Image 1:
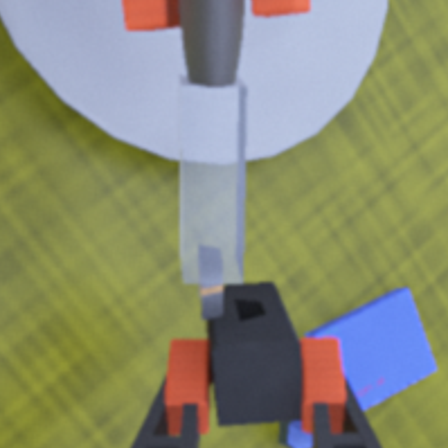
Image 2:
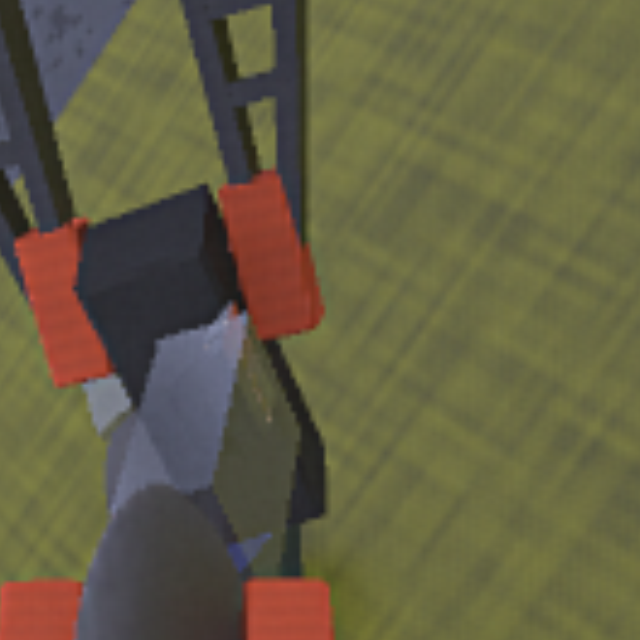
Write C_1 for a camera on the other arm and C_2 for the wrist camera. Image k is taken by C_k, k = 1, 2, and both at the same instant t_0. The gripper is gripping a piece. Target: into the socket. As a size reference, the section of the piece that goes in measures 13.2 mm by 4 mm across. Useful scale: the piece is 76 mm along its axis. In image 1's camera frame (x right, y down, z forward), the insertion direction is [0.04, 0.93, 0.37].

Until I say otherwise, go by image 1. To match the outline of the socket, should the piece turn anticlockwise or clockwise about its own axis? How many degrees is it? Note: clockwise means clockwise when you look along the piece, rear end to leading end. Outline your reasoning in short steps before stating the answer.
Across its leading end, its midline runs from [200, 308] to [220, 308]
Matched to the socket, that would run from [200, 308] to [220, 308]
So it's rolled about 0°
Answer: 0°
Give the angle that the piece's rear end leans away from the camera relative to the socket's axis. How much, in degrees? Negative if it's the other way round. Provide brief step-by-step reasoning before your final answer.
If it were straight, the piece would be seen about 73° from end-on
It's seen about 69° from end-on
Its rear end leans 73 - 69 = 4° nearer to the camera, so its leading end points further from the camera
Answer: -4
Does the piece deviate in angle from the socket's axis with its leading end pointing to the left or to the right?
Left
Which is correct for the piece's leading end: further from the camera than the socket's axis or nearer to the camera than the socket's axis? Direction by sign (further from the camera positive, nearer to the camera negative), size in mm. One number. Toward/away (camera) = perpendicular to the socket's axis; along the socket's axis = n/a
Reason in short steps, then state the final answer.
Image 1: leading end at [210, 308], socket at [250, 308]
Image 2: leading end at [238, 351], socket at [201, 414]
Let g be the gap along the axis, d the offset away from image 1's camera, and s the offset to the right in image 1
s ≈ -7.8 mm
In image 1 it looks 0.4 mm out along the axis: 0.95 g + 0.3 d + 0.01 s = 0.4
In image 2 it looks -7.6 mm out along the axis: 0.55 g + 0.77 d + 0.33 s = -7.6
Solving: g = 3.3 mm, d = -8.9 mm
Answer: -8.9
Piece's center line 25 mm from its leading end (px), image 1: [211, 178]
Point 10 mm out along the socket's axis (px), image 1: [247, 260]
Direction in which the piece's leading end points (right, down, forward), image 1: [-0.03, 0.91, 0.42]
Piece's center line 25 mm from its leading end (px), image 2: [212, 470]
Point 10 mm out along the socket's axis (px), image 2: [197, 462]
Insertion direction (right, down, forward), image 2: [0.06, -0.63, 0.77]
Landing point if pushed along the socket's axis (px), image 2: [239, 336]
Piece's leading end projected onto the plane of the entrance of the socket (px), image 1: [211, 325]
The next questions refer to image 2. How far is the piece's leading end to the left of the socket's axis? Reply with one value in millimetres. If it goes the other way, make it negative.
-3.9
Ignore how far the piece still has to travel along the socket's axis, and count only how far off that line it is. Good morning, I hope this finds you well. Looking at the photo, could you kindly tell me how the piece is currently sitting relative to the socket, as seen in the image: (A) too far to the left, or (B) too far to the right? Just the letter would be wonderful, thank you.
B
